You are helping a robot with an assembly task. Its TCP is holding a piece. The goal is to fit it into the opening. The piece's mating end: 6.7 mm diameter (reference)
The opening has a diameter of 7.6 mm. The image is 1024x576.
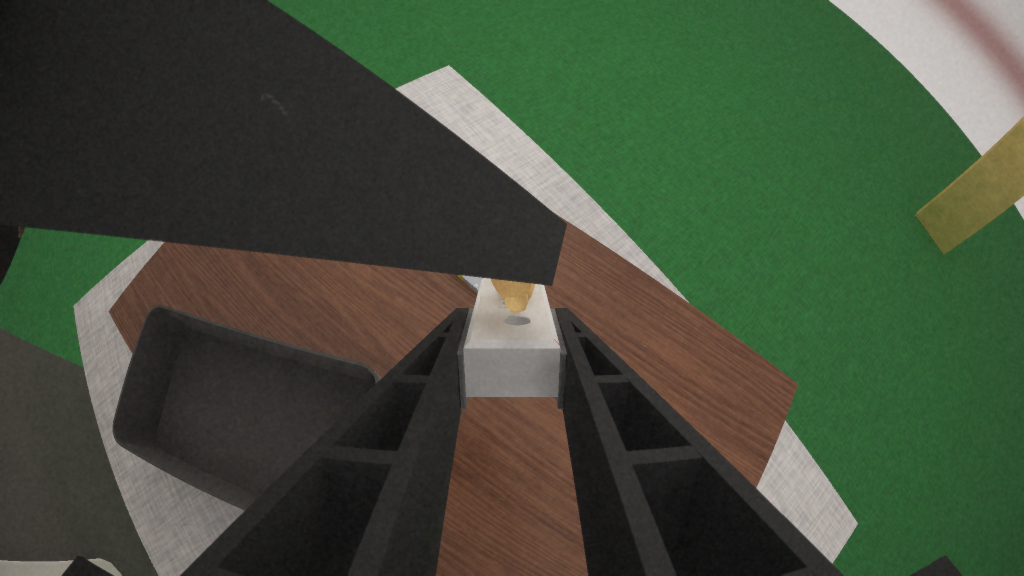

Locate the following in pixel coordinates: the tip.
(518, 309)
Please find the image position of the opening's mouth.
(517, 320)
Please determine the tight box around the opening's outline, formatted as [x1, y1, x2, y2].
[504, 315, 530, 324]
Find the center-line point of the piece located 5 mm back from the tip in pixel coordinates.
(515, 293)
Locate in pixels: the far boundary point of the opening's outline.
(517, 315)
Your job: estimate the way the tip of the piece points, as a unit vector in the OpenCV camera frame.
[0.15, 0.95, 0.28]
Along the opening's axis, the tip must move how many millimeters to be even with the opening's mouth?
3 mm
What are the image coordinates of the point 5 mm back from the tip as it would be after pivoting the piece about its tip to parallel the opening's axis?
(518, 293)
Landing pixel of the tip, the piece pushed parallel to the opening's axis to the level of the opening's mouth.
(518, 319)
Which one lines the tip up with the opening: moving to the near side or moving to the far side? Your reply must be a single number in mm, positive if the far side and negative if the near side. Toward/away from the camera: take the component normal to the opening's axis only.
0
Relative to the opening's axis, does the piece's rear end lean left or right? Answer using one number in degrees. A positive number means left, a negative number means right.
+9
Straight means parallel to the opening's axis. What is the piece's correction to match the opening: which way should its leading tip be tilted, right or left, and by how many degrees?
Left, 9 degrees
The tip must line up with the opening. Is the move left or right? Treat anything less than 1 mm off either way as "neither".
neither
